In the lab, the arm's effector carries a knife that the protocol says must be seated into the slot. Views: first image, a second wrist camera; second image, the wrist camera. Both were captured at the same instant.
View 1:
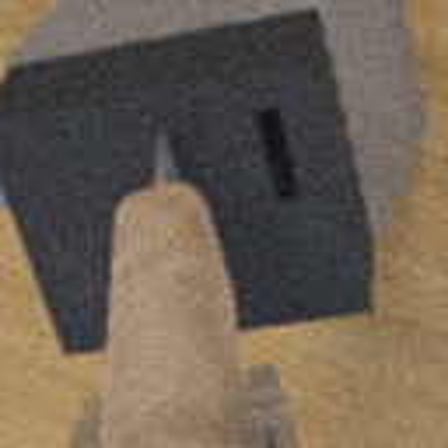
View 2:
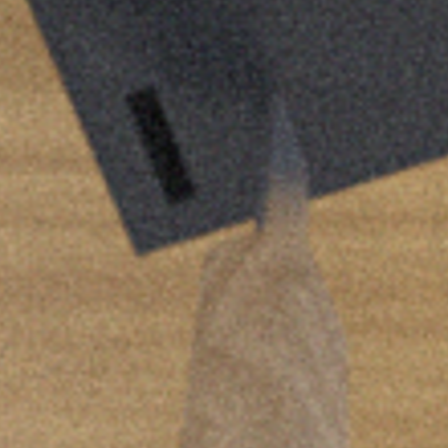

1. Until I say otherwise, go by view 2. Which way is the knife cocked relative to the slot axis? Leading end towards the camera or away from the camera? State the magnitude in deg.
8° towards
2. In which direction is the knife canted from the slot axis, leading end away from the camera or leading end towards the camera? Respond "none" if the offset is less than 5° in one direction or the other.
towards
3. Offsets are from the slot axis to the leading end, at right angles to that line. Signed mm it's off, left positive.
-17 mm
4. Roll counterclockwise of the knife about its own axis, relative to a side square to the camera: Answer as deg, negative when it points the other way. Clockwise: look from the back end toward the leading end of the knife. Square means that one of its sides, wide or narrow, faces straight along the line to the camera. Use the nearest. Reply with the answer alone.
21
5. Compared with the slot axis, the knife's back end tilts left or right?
left
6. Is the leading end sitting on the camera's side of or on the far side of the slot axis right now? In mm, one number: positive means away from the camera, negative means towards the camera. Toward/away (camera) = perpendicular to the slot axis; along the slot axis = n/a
-1
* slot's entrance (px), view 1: [277, 155]
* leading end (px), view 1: [172, 162]
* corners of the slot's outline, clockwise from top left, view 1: [252, 111], [278, 106], [301, 199], [277, 203]
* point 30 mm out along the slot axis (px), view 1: [263, 263]
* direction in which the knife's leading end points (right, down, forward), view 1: [-0.04, -0.37, 0.93]
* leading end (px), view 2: [289, 128]
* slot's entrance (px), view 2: [161, 147]
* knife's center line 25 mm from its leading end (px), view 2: [281, 250]
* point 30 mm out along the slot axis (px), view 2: [170, 267]
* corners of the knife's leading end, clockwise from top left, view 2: [273, 93], [278, 92], [305, 161], [300, 162]
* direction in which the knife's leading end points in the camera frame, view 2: [0.05, -0.64, 0.77]
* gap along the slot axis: 1 mm
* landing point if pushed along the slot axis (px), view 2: [288, 124]
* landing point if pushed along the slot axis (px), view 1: [173, 159]
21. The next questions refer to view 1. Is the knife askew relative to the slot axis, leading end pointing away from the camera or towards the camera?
away
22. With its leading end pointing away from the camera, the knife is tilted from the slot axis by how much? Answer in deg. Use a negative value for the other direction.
9
